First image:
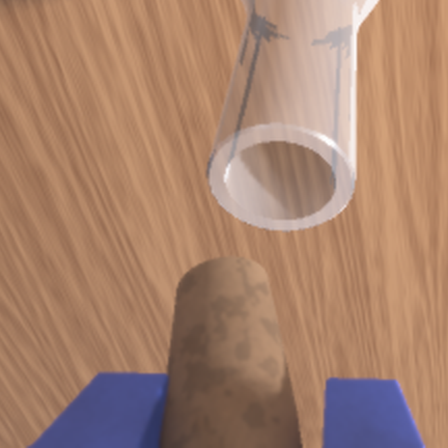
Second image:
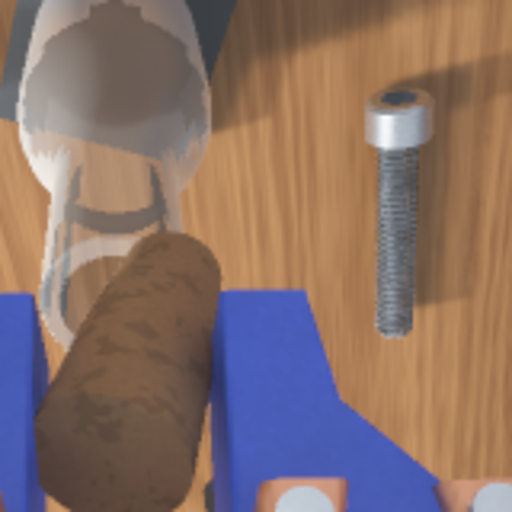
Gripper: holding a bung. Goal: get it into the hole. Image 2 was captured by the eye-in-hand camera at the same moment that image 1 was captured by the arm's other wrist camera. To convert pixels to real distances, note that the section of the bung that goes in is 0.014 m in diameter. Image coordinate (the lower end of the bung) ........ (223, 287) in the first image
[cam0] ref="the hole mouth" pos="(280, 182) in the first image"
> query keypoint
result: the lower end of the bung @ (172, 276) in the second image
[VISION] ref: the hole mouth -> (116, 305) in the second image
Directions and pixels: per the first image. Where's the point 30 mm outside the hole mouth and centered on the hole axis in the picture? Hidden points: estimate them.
(244, 447)

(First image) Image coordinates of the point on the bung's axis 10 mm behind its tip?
(226, 369)

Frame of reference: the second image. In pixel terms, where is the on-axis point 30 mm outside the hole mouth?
(117, 465)

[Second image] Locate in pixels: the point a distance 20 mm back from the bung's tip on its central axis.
(136, 381)

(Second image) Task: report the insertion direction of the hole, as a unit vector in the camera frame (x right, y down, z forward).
[-0.03, -0.60, 0.80]

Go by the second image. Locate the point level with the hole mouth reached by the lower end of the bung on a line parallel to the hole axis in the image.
(168, 239)

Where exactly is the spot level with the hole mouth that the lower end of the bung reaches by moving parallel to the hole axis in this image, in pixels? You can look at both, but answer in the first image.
(234, 229)

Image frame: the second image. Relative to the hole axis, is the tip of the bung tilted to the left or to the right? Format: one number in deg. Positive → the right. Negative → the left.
12.8

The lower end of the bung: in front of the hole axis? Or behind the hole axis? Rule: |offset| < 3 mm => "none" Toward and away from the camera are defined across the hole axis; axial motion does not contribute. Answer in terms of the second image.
in front

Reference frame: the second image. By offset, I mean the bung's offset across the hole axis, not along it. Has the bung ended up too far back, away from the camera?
No
